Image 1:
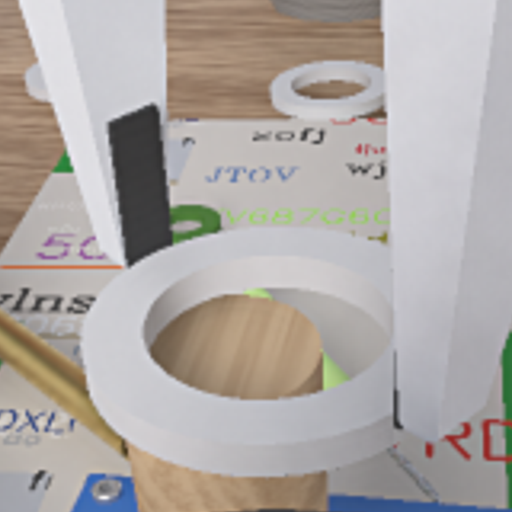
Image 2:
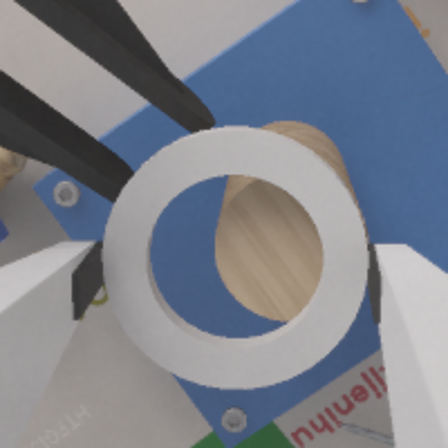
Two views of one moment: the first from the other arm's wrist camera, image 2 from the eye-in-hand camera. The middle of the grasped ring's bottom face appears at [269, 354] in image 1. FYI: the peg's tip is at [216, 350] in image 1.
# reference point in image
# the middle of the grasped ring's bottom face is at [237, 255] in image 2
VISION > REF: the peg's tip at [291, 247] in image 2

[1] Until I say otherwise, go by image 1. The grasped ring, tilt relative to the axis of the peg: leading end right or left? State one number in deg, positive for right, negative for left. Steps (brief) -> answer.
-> Leading end at [269, 354]
10 mm back along its center line: [265, 280]
If it were straight, that would be at [263, 279]
The difference has a component of 1.9 px right
At about 9.21 px/mm, that's 1.9 / 9.21 = 0.2 mm
Its tail end leans asin(0.2 / 10) = 1° that way, so its leading end points left
Final answer: -1
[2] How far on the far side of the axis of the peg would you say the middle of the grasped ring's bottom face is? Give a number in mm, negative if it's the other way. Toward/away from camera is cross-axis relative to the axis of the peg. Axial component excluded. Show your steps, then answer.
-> Image 1: leading end at [269, 354], peg at [216, 350]
Image 2: leading end at [237, 255], peg at [291, 247]
Let g be the gap along the axis, d the offset away from image 1's camera, and s the offset to the right in image 1
s ≈ 6.1 mm
In image 1 it looks -1.2 mm out along the axis: 0.82 g + 0.57 d - 0.02 s = -1.2
In image 2 it looks -8.9 mm across the axis (right is positive): 0.73 d - 0.69 s = -8.9
Solving: g = 3.2 mm, d = -6.4 mm
Final answer: -6.4
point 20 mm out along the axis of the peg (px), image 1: [200, 200]
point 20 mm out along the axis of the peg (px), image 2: [293, 280]
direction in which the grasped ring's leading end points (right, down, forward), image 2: [0.01, -0.16, 0.99]
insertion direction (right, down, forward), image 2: [-0.02, -0.16, 0.99]
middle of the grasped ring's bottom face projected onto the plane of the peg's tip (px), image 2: [237, 250]
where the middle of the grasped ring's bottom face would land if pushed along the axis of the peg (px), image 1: [270, 377]
